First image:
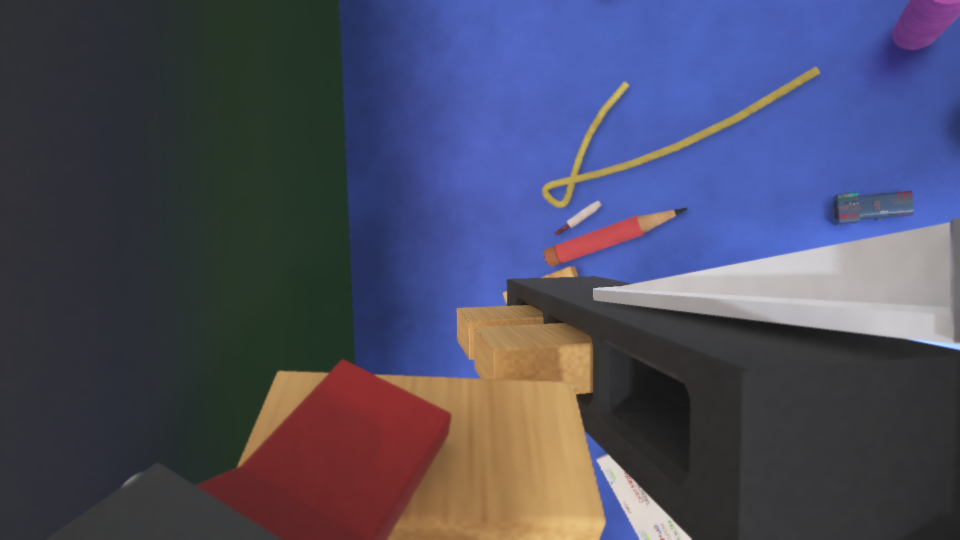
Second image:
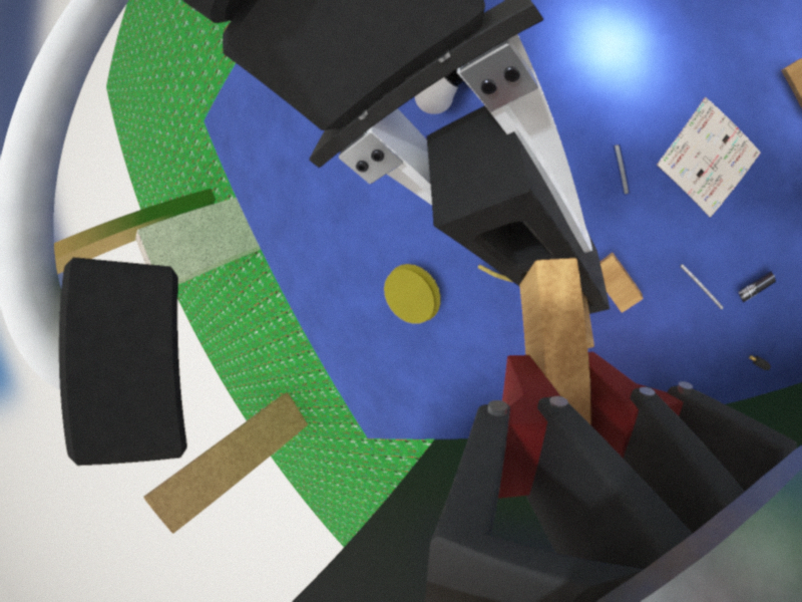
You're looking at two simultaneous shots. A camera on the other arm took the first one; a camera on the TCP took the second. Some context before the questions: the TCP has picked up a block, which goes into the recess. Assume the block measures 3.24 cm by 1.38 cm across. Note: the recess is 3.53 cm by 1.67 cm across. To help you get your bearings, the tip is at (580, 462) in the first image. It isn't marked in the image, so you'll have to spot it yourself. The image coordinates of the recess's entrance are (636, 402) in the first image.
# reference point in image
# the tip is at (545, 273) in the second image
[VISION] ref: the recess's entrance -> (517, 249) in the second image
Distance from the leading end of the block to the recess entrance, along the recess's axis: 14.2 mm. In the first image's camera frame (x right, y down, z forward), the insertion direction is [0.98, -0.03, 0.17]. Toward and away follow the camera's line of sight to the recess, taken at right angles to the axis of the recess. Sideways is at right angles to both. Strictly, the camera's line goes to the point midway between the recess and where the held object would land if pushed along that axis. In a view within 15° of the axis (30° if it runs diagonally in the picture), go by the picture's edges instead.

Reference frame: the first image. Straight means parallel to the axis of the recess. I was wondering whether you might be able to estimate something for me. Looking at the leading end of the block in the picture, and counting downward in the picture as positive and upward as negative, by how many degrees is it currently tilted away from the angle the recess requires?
+6°
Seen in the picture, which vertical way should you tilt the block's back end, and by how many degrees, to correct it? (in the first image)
Down, 6°
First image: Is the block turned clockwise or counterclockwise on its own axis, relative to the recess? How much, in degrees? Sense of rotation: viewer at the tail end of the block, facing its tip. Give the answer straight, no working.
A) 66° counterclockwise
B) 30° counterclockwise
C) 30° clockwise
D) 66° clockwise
C
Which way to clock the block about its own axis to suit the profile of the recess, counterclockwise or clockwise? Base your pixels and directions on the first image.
Counterclockwise
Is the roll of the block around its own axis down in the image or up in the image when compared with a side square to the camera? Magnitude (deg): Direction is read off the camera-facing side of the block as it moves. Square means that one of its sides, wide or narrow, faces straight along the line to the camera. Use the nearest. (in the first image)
Up, 35°
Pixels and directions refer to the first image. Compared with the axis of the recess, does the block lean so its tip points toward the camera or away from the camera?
Toward
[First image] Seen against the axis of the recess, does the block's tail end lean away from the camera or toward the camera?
Away
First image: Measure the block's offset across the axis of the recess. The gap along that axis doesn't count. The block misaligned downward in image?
Yes
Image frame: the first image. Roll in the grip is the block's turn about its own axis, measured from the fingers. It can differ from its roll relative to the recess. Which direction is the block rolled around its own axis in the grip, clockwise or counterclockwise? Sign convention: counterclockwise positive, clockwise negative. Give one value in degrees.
+8
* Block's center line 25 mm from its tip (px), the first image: (457, 459)
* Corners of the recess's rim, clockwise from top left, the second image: (476, 237), (519, 222), (551, 258), (515, 269)
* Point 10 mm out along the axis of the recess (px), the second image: (521, 273)
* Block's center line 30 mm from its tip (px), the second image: (554, 361)
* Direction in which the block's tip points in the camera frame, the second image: [-0.03, -0.98, 0.20]
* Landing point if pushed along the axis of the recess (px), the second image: (538, 237)
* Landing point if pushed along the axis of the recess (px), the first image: (645, 456)
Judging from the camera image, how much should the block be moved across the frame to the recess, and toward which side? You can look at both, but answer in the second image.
9 mm toward the left
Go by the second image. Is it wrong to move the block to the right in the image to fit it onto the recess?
Yes
